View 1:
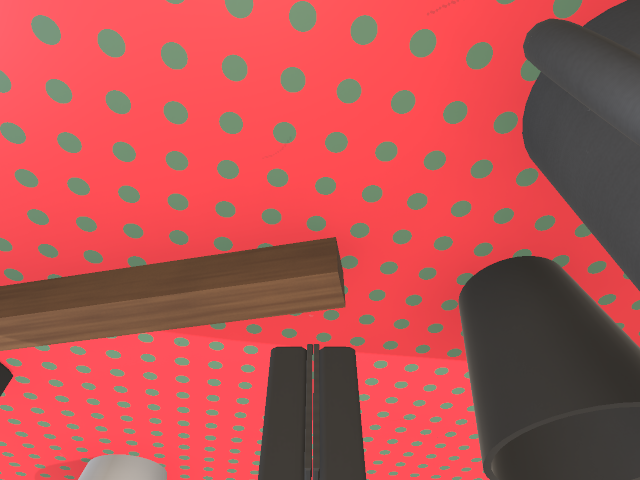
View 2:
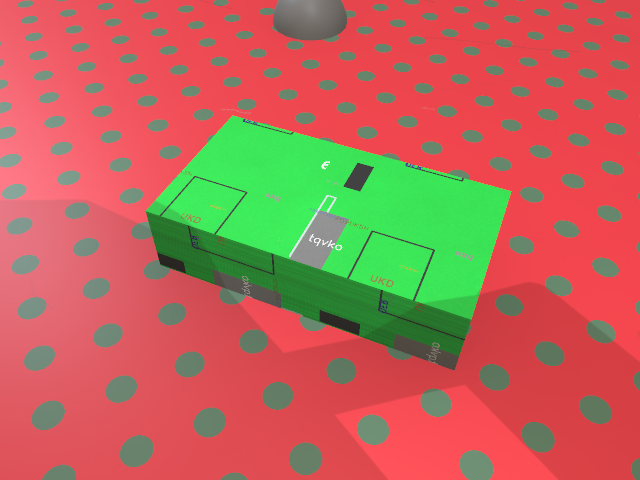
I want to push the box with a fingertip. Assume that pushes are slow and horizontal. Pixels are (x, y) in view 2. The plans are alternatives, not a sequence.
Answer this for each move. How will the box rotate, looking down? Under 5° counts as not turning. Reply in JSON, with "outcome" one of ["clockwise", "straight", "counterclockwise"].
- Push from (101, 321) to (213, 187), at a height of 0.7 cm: {"outcome": "clockwise"}
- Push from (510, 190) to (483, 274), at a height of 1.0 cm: {"outcome": "clockwise"}
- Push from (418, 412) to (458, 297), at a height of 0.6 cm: {"outcome": "counterclockwise"}
